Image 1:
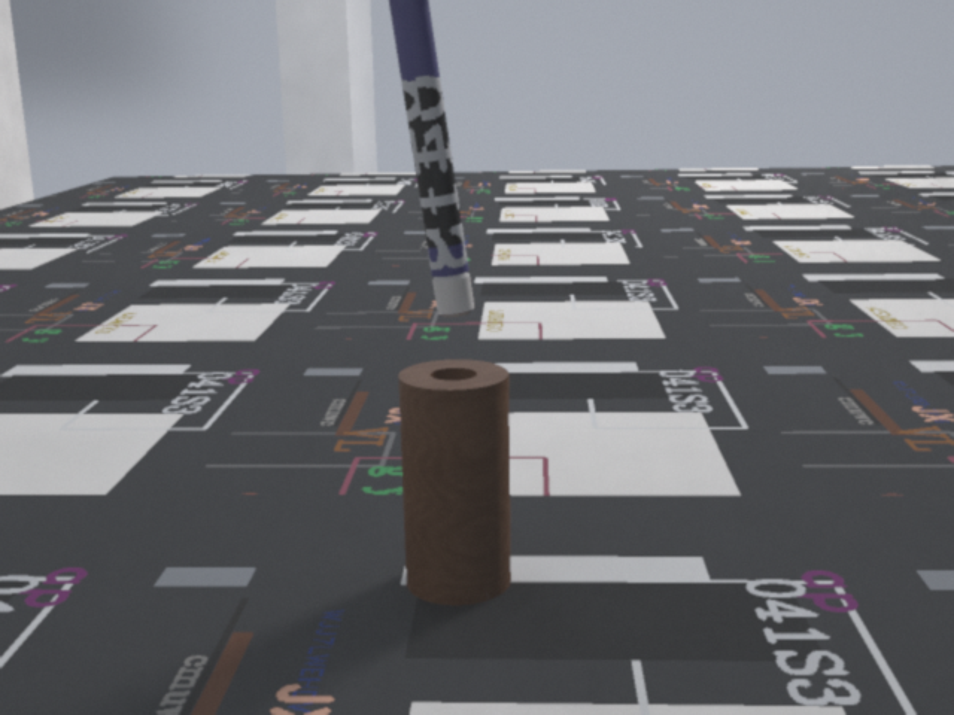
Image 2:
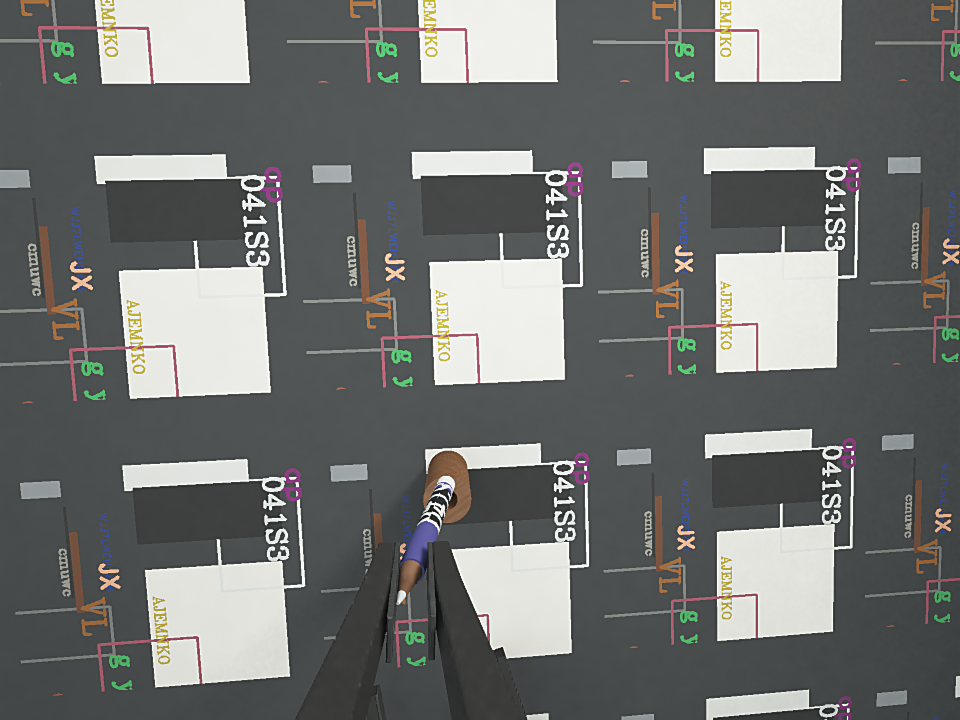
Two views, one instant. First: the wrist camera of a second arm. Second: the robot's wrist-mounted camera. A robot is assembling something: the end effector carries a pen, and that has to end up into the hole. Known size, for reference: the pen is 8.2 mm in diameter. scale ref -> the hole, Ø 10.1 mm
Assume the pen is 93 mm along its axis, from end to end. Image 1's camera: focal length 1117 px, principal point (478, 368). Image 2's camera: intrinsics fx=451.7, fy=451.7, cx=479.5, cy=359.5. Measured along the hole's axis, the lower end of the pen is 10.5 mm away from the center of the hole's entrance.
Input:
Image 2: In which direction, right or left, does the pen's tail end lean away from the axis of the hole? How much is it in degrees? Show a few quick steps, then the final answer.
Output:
Leading end at (446, 483)
50 mm back along its center line: (427, 531)
If it were straight, that would be at (445, 530)
The difference has a component of 17.8 px left
At about 2.82 px/mm, that's 17.8 / 2.82 = 6.3 mm
Its tail end leans asin(6.3 / 50) = 7° that way, so its leading end points right
So: Left, 7 degrees
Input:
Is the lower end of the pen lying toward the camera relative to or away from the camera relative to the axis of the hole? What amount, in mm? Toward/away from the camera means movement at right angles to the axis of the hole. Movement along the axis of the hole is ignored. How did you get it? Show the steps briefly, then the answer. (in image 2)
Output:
Image 2: leading end at (446, 483), hole at (447, 499)
Image 1: leading end at (456, 314), hole at (453, 374)
Let g be the gap along the axis, d the offset away from image 2's camera, and s the offset to the right in image 2
s ≈ -0.6 mm
In image 2 it looks -7.2 mm out along the axis: 0.35 g + 0.94 d = -7.2
In image 1 it looks 13.3 mm out along the axis: 0.96 g - 0.27 d - 0.04 s = 13.3
Solving: g = 10.6 mm, d = -11.6 mm
So: Toward, 11.6 mm
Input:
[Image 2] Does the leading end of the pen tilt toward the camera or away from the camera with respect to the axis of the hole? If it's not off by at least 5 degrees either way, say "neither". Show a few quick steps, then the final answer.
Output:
Leading end at (446, 483)
50 mm back along its center line: (427, 531)
If it were straight, that would be at (445, 530)
The difference has a component of 0.8 px away from the camera
At about 2.74 px/mm, that's 0.8 / 2.74 = 0.3 mm
Its tail end leans asin(0.3 / 50) = 0° that way
So: neither
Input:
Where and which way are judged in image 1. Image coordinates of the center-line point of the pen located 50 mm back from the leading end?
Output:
(421, 83)
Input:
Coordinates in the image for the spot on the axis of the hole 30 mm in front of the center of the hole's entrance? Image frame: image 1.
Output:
(450, 234)
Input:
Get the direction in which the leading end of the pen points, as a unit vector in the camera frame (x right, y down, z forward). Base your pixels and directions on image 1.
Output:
[0.14, 0.96, 0.26]
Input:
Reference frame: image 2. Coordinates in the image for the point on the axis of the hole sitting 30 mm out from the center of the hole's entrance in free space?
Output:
(446, 525)
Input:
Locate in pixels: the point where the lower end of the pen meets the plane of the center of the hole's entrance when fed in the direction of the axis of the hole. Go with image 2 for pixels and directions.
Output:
(446, 476)
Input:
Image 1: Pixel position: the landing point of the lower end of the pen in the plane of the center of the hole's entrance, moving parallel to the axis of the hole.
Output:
(457, 359)
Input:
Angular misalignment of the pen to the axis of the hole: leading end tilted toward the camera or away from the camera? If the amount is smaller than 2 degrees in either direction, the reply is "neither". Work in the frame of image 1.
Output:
neither
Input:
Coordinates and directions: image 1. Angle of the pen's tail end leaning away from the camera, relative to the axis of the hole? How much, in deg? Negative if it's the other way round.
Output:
1
